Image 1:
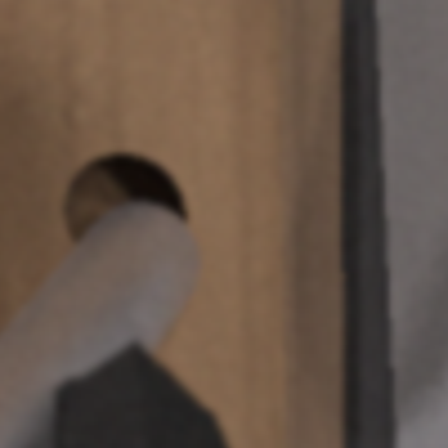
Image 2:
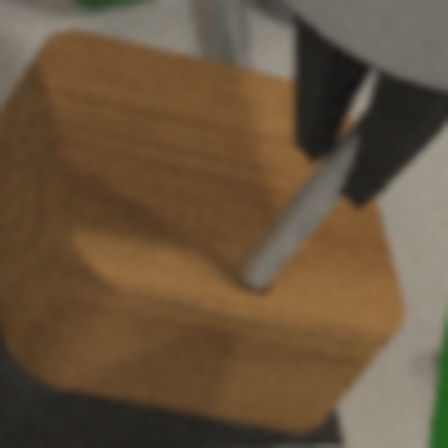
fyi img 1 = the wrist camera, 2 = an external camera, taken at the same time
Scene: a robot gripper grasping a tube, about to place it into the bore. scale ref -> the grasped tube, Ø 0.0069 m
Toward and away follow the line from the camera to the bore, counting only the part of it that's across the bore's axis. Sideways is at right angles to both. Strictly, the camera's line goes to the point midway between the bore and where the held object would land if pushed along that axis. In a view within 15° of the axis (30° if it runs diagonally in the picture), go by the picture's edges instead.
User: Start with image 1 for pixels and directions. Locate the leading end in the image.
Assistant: (141,261)

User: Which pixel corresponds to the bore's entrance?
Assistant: (125,212)

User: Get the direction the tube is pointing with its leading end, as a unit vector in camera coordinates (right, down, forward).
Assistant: [0.23, -0.24, 0.94]

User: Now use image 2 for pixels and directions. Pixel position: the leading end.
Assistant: (253,273)

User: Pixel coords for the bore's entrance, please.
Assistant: (254,278)

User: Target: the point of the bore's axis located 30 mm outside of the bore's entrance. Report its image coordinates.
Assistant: (333,177)

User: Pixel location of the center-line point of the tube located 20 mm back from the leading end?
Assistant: (308,206)

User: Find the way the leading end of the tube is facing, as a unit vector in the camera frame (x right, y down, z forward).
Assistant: [-0.42, 0.64, 0.64]

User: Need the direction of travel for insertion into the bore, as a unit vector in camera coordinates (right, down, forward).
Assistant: [-0.38, 0.65, 0.66]

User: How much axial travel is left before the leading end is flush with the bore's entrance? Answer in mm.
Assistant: 2.7 mm

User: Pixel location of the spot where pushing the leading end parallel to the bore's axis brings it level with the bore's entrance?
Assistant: (246,282)

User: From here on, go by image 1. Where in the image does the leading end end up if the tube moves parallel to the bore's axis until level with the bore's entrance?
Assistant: (150,247)

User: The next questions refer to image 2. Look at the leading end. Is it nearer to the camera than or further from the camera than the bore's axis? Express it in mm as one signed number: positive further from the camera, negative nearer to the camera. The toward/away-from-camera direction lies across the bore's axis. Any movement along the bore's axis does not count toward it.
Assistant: -2.4

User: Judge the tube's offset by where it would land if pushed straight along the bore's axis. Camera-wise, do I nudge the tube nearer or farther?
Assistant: farther

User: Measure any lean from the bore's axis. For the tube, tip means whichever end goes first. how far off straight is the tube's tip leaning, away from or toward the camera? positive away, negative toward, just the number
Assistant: -2°

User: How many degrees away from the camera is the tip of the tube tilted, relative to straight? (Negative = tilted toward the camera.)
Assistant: -2°

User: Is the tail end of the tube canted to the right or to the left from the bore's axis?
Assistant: Right

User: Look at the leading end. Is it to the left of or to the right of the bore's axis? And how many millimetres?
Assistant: 0.8 mm left

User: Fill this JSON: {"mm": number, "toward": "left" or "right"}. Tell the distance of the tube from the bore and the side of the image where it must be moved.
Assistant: {"mm": 0.8, "toward": "right"}

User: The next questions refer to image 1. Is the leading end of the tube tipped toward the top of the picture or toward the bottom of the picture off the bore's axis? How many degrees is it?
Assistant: 2° down
